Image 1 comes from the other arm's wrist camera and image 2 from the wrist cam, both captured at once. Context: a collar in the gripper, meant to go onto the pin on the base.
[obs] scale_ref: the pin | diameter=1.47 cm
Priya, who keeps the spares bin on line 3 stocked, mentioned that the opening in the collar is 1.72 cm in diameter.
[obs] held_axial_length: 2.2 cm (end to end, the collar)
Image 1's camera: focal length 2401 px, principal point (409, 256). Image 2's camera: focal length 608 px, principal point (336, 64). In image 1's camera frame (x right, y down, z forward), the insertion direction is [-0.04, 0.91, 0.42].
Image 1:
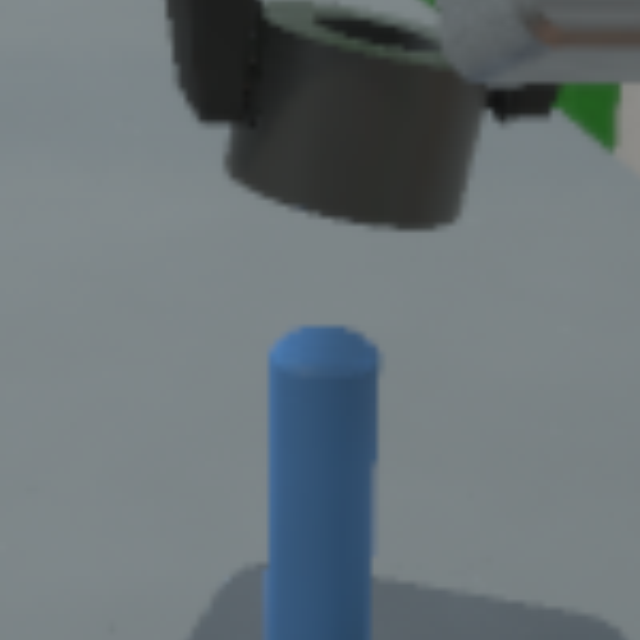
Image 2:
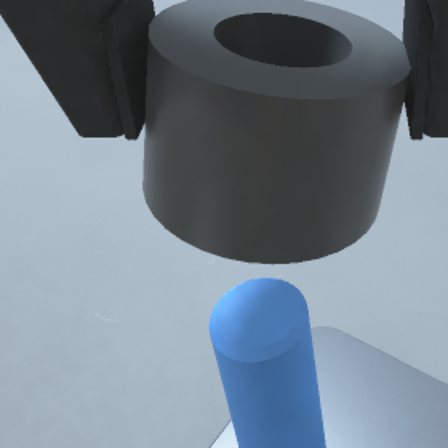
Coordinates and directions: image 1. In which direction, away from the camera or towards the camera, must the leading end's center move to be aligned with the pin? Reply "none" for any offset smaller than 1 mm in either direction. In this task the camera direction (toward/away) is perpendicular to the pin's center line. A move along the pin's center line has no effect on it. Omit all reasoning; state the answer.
towards

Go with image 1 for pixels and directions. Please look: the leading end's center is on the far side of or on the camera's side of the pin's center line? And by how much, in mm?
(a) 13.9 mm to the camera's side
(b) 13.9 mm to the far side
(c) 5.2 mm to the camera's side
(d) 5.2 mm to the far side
d

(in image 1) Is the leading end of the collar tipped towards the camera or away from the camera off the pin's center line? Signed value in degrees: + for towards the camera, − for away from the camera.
9

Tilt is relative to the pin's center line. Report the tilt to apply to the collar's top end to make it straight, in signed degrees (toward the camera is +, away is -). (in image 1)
+9°

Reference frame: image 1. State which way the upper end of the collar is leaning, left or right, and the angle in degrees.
Right, 11 degrees
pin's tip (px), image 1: (325, 345)
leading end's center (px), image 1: (341, 190)
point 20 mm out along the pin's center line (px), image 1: (328, 208)
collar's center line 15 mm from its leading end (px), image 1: (365, 81)
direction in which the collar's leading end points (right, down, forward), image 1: [-0.22, 0.94, 0.26]
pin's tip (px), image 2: (257, 311)
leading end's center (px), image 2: (264, 182)
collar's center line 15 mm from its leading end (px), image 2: (277, 85)
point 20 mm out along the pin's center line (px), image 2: (238, 208)
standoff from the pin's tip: 20.3 mm
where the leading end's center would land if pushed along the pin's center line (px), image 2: (280, 285)
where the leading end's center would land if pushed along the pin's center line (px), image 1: (338, 328)

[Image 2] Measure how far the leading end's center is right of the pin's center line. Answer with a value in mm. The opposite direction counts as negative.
4.0

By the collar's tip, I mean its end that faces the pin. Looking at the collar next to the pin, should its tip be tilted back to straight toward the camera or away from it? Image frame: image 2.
Its tip should be tilted back away from the camera.

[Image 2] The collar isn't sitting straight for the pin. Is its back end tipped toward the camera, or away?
Away
